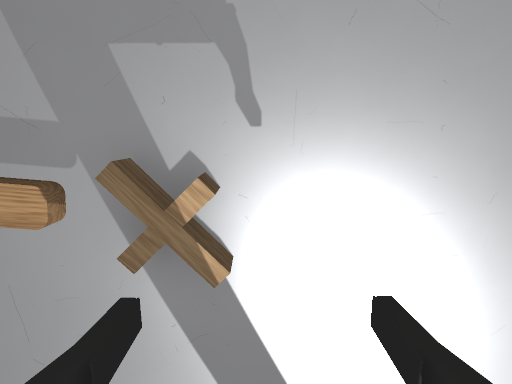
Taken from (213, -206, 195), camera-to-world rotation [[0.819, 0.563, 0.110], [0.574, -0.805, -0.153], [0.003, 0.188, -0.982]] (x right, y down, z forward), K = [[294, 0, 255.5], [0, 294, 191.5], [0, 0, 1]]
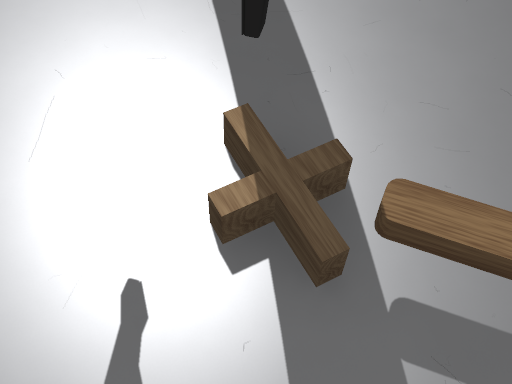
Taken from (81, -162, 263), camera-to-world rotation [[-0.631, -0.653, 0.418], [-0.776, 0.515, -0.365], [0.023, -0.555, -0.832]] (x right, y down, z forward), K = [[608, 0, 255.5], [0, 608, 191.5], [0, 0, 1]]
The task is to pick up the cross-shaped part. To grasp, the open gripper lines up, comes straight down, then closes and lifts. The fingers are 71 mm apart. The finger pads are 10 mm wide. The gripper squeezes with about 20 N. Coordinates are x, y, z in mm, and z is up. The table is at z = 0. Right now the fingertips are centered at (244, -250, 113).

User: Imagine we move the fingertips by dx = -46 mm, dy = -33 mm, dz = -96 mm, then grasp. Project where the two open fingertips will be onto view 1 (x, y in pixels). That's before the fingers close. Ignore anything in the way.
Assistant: (108, 223) and (221, 222)

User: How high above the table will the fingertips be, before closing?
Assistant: 17 mm

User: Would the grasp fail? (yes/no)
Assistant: no

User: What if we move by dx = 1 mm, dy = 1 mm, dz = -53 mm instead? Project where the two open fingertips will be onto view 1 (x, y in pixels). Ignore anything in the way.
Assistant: (185, 246) and (331, 245)

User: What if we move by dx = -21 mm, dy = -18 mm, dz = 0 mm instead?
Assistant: (51, 320) and (281, 318)

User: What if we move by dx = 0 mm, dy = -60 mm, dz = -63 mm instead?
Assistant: (128, 325) and (258, 324)

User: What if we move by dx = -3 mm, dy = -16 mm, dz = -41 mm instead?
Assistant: (152, 281) and (308, 280)
